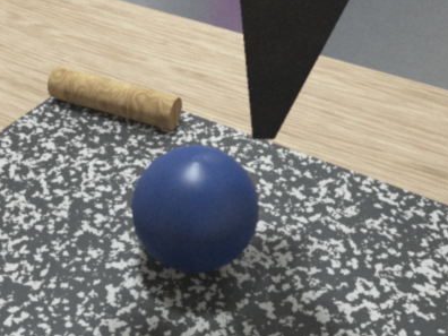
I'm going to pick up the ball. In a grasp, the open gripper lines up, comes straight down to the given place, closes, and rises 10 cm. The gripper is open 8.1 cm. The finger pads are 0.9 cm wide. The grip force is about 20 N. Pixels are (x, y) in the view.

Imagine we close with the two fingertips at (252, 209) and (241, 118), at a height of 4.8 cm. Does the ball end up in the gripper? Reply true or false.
false
